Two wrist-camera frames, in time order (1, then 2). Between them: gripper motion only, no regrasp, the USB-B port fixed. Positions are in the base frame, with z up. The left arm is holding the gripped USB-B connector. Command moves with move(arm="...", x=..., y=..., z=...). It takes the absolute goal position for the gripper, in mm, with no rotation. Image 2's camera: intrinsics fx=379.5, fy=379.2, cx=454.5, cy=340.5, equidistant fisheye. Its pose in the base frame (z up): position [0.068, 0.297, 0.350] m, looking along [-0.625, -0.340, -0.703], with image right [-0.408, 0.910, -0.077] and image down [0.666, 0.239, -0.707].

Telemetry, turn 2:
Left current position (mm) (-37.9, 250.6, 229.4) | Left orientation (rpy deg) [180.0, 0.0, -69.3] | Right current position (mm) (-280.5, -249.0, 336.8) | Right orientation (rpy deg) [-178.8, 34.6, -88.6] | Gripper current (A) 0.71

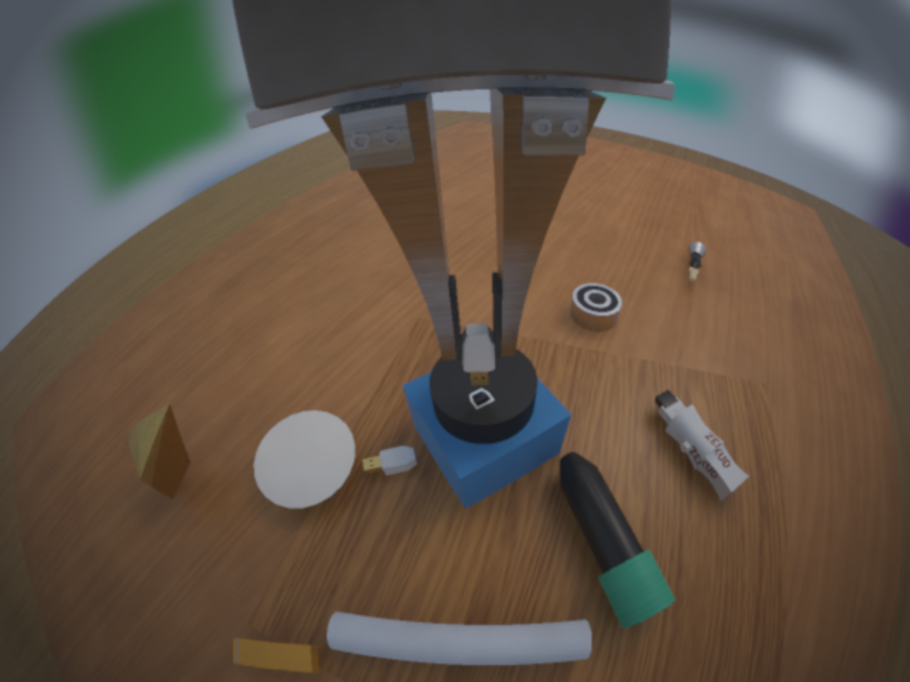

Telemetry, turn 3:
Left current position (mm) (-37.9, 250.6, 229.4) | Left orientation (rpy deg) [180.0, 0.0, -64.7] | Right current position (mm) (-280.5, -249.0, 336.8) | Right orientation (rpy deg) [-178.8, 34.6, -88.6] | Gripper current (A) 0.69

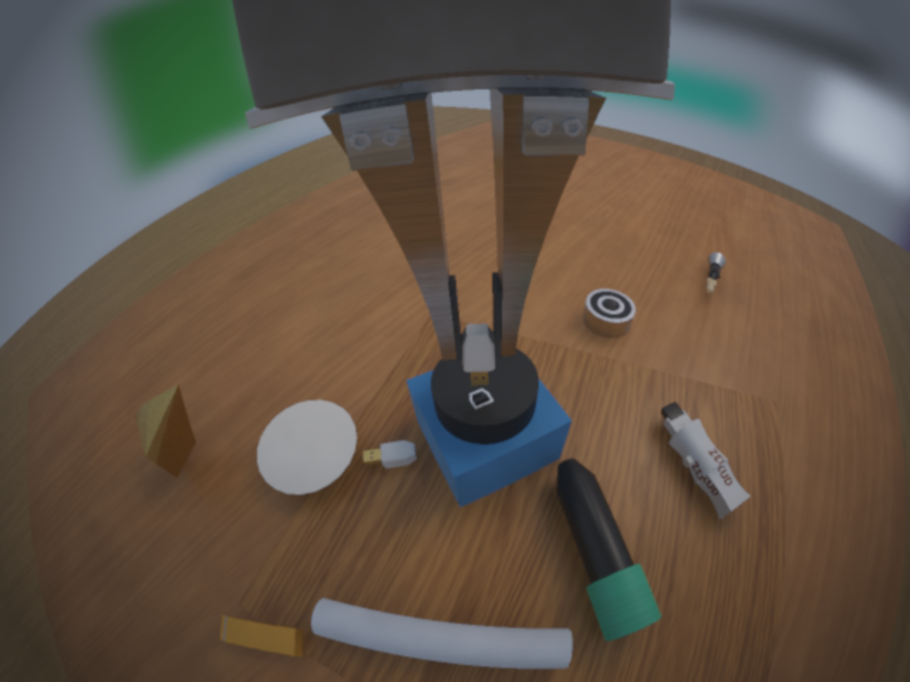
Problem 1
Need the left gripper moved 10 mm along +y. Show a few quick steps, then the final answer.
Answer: Now at (-37.9, 250.6, 229.4)
Move by (0.0, 10.0, 0.0)
x: -37.9 + 0.0 = -37.9
y: 250.6 + 10.0 = 260.6
z: 229.4 + 0.0 = 229.4
=> move(arm="left", x=-37.9, y=260.6, z=229.4)
